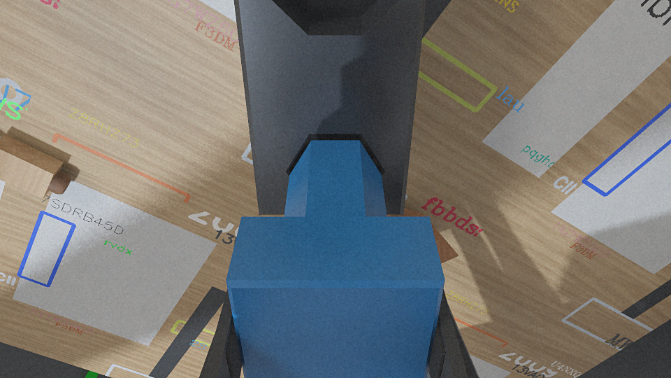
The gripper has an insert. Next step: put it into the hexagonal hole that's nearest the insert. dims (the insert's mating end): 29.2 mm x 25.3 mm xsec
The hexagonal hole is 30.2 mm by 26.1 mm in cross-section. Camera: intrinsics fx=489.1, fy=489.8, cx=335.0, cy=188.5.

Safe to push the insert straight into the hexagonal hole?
Yes. It's lined up and straight, so slide it straight in.
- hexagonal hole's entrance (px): (335,171)
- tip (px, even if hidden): (335,172)
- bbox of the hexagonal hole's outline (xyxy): [291, 136, 379, 204]
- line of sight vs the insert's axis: 34°
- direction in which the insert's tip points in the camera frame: [0.00, -0.59, 0.81]
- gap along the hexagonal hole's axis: 1 mm
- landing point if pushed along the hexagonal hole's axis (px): (335,171)
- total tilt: 0°
